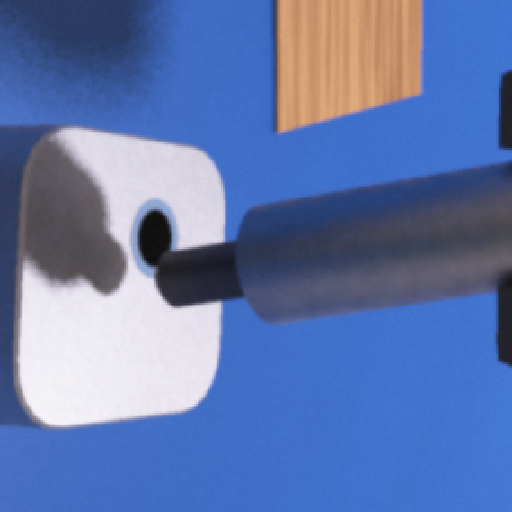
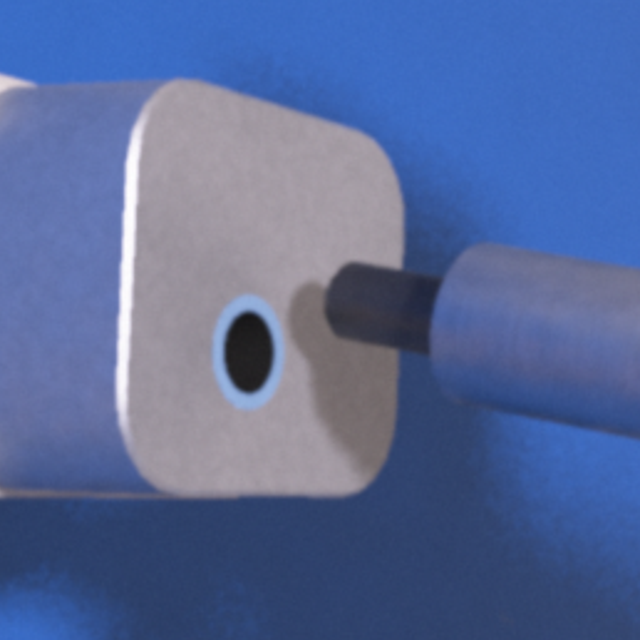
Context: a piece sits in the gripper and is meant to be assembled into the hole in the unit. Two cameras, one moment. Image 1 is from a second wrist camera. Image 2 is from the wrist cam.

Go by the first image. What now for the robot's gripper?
Swing the piece's rear end 9° toward the bottom of the picture, pivoting on its tip. Shift the piece 0.40 cm toward the top of the picture and 0.41 cm away from the viewer. Then guide it straight in.
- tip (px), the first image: (166, 280)
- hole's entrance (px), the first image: (154, 238)
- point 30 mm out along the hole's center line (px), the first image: (434, 243)
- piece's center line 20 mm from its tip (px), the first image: (356, 250)
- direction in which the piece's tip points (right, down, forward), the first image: [-0.94, 0.15, 0.30]
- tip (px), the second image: (339, 298)
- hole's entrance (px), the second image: (248, 352)
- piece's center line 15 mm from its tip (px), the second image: (527, 333)
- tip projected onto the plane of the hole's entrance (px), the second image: (286, 298)
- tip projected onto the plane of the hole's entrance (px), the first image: (127, 279)
